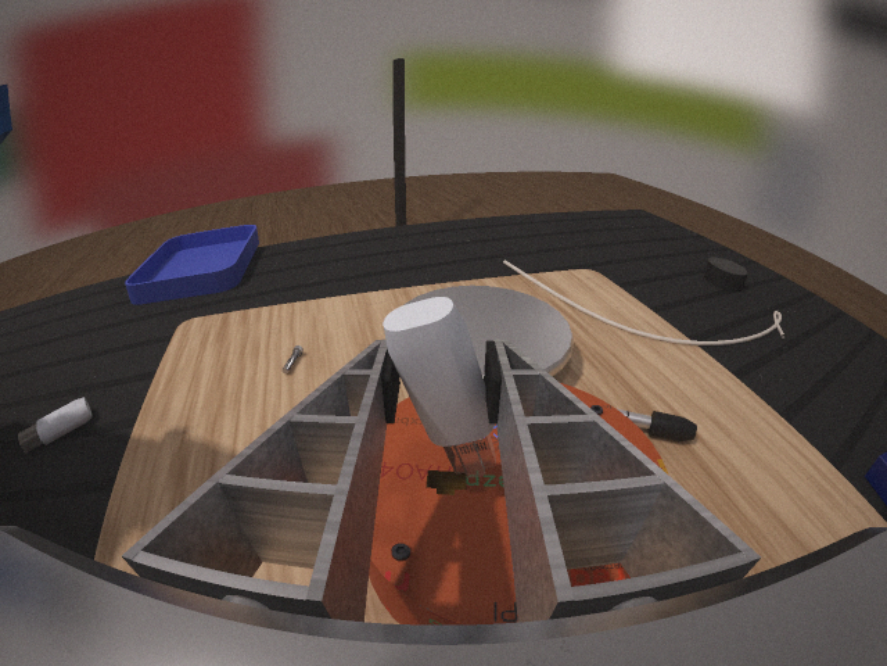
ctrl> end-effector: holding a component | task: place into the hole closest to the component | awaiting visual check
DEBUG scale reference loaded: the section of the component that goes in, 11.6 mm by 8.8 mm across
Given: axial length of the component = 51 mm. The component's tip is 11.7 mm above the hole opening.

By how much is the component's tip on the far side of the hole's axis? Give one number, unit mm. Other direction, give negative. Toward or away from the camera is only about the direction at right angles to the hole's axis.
-2

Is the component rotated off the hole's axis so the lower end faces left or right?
Right

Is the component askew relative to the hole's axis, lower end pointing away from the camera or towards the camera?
Away

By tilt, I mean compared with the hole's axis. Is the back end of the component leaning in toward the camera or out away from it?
toward

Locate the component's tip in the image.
x=475, y=461

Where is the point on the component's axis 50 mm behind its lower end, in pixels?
x=419, y=317

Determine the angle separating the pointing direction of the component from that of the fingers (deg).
85 deg

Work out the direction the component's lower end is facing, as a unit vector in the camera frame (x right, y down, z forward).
[0.28, 0.79, 0.55]

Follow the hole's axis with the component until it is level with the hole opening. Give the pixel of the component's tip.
x=473, y=486

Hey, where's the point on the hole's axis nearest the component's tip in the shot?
x=447, y=454

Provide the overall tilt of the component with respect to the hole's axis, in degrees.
17 deg
